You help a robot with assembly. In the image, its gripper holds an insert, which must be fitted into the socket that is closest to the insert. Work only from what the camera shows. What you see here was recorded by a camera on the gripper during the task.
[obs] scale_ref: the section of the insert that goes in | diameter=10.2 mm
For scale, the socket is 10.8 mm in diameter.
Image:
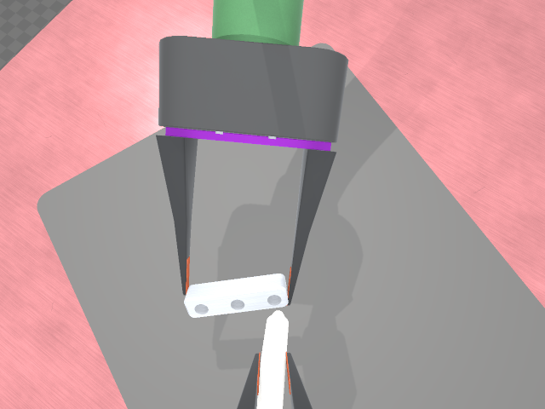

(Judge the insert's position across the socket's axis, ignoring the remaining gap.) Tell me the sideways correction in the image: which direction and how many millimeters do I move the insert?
Left, 3 mm
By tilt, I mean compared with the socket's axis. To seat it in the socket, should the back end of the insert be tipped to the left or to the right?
right
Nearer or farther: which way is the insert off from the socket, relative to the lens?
Farther
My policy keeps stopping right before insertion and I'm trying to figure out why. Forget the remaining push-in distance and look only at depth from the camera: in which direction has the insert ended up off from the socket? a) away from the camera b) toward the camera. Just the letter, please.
a
